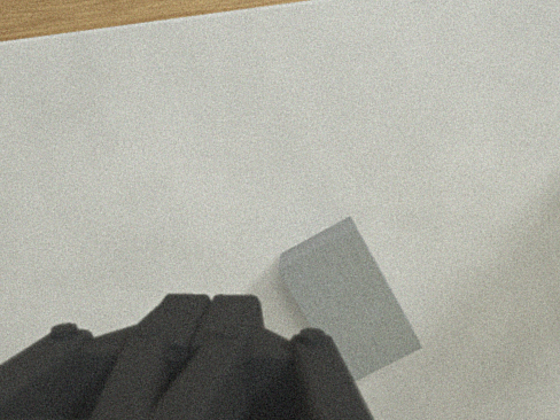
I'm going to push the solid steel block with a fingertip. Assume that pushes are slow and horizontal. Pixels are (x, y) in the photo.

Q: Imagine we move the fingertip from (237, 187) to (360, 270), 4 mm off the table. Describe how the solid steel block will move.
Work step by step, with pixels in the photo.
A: In the photo, it goes mostly right.
The center of mass is at (348, 298). Projected to the push's height, it's at (346, 291).
The push's line passes above the center of mass.
Pushing right, above the center of mass, turns it clockwise.
Answer: It slides, and turns clockwise by about 40° (seen from above).
